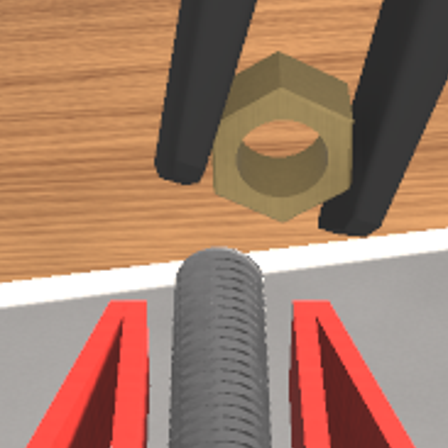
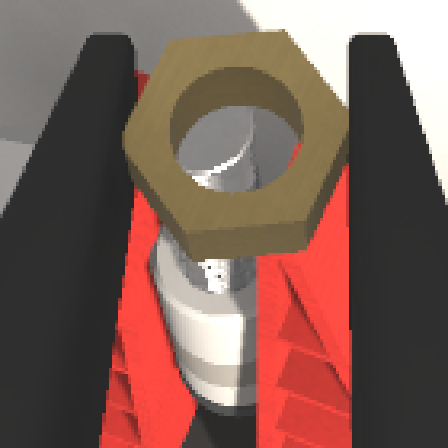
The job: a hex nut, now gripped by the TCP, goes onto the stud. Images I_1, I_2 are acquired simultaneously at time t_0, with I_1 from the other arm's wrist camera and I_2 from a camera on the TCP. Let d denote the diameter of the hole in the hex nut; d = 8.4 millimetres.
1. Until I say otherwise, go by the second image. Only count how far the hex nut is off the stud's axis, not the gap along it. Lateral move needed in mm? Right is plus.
-2.3 mm
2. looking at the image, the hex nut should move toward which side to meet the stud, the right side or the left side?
the left side
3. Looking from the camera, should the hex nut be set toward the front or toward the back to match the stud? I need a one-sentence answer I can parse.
It should be set toward the back.
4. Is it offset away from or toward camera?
Toward
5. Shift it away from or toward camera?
Away
